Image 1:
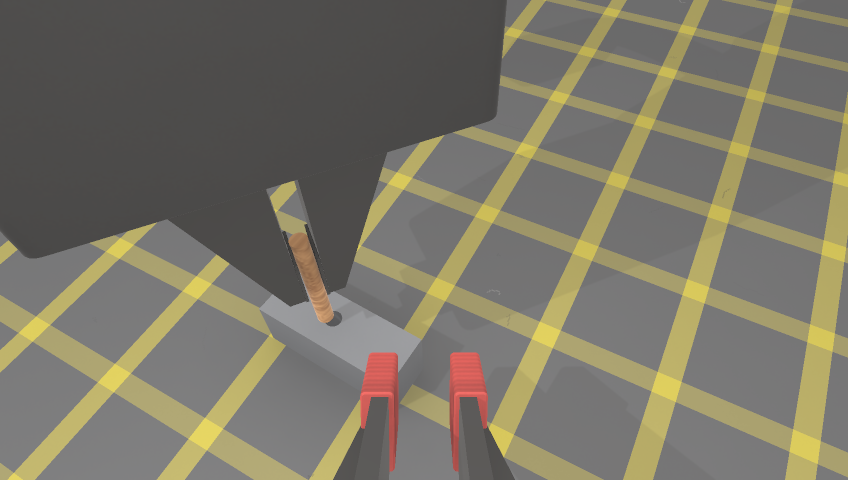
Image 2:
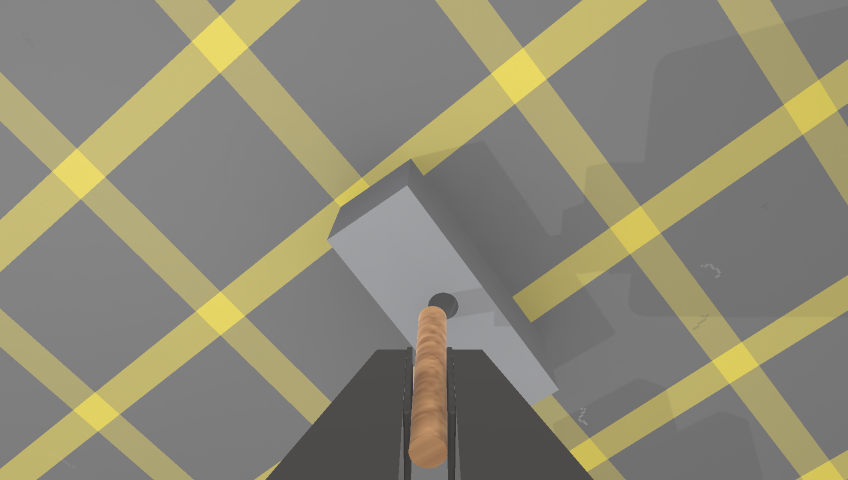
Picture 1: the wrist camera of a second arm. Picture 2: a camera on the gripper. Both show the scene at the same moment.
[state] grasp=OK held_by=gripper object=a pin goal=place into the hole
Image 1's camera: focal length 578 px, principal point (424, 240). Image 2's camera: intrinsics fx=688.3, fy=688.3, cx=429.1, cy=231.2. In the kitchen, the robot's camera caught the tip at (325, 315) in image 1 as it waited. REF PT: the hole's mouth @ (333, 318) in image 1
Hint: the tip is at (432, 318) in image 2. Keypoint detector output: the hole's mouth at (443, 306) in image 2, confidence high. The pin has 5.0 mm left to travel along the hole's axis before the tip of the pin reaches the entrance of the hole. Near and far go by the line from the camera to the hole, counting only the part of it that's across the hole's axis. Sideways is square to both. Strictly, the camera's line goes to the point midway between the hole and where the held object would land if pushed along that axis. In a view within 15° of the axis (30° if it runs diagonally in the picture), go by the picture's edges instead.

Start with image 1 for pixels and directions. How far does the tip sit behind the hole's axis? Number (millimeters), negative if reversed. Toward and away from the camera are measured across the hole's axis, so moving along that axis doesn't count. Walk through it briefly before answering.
Image 1: tip at (325, 315), hole at (333, 318)
Image 2: tip at (432, 318), hole at (443, 306)
Let g be the gap along the axis, d the offset away from image 1's camera, and s the offset to the right in image 1
s ≈ -2.4 mm
In image 1 it looks 2.1 mm out along the axis: 0.53 g + 0.85 d + 0.01 s = 2.1
In image 2 it looks 2.7 mm out along the axis: 0.44 g - 0.9 d + 0.04 s = 2.7
Solving: g = 5.0 mm, d = -0.6 mm
Answer: -0.6
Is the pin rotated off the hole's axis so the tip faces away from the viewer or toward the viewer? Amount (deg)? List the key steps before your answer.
Tip at (325, 315)
30 mm back along its center line: (309, 271)
If it were straight, that would be at (310, 271)
The difference has a component of 0.5 px away from the viewer
At about 2.3 px/mm, that's 0.5 / 2.3 = 0.2 mm
Its rear end leans asin(0.2 / 30) = 0° that way
Answer: 0 degrees
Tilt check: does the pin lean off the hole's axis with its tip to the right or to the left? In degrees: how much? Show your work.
Tip at (325, 315)
30 mm back along its center line: (309, 271)
If it were straight, that would be at (310, 271)
The difference has a component of 1.0 px to the left
At about 2.95 px/mm, that's 1.0 / 2.95 = 0.3 mm
Its rear end leans asin(0.3 / 30) = 1° that way, so its tip points to the right
Answer: 1 degree right
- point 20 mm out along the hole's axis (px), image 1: (324, 291)
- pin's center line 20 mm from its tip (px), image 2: (431, 364)
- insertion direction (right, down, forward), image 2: [0.01, -0.34, 0.94]
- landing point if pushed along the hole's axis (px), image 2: (432, 308)
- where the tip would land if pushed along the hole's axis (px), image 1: (327, 322)
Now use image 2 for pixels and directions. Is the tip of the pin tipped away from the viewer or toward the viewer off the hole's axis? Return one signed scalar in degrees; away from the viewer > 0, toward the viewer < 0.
0
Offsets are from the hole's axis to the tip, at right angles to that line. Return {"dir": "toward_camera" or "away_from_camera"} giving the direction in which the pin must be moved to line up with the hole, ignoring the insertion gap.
{"dir": "toward_camera"}
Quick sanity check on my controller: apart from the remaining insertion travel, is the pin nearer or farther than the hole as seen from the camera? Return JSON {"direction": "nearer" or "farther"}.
{"direction": "farther"}
